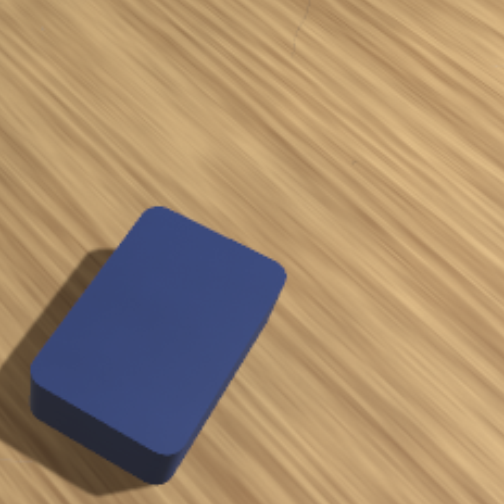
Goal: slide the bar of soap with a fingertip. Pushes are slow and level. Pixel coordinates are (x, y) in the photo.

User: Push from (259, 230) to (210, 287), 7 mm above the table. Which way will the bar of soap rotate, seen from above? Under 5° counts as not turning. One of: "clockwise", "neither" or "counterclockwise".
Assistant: neither
